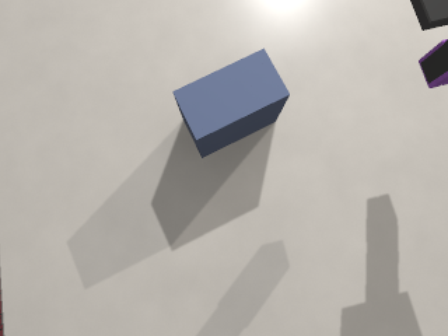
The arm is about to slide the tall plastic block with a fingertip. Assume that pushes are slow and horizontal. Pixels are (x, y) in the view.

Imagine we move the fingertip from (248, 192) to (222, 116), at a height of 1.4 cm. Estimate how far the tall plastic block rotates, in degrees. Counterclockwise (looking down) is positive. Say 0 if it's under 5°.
-22
